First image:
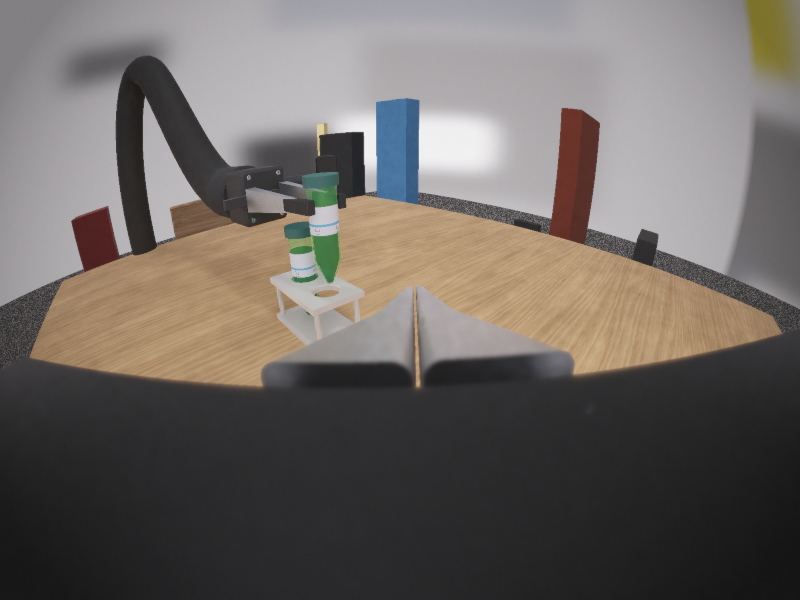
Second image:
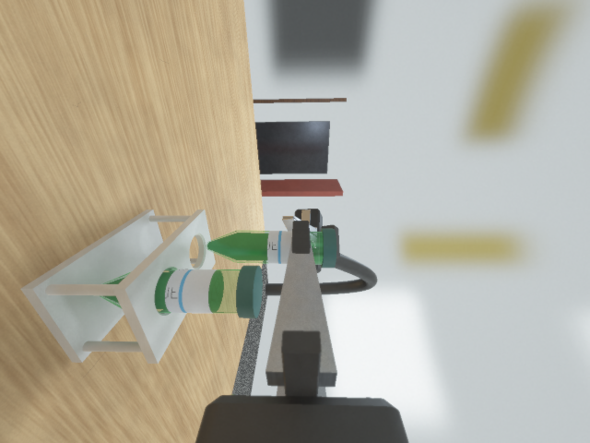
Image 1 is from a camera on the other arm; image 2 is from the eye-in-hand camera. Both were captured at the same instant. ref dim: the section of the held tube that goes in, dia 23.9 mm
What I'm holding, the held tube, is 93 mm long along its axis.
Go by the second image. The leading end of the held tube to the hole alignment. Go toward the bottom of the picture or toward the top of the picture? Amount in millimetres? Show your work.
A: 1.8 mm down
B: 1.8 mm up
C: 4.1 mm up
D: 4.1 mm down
Tip at (207, 245), hole at (198, 251)
Gap along the axis ≈ 7.1 mm
Pushed straight in, it lands at (198, 245)
Its miss has a component of 5.6 px toward the top of the picture
Scale that way ≈ 1.37 px/mm
Offset = 5.6 / 1.37 = 4.1 mm
Final answer: D
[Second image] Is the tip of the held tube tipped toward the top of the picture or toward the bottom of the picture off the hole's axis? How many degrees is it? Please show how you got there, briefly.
Tip at (207, 245)
50 mm back along its center line: (275, 247)
If it were straight, that would be at (275, 245)
The difference has a component of 1.3 px toward the bottom of the picture
At about 1.37 px/mm, that's 1.3 / 1.37 = 0.9 mm
Its rear end leans asin(0.9 / 50) = 1° that way, so its tip points toward the top of the picture
Final answer: up, 1°
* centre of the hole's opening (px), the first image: (326, 290)
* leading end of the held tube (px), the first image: (330, 282)
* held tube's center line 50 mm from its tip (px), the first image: (324, 226)
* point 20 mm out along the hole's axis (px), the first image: (324, 269)
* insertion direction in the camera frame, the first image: [0.00, 0.89, 0.46]
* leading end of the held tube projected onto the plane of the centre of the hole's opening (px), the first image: (331, 289)
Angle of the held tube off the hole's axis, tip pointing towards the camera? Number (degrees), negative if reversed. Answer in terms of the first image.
-1
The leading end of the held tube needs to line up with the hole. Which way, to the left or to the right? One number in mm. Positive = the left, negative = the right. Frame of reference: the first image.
4.1
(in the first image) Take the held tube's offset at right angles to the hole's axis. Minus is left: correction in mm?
-4.1 mm
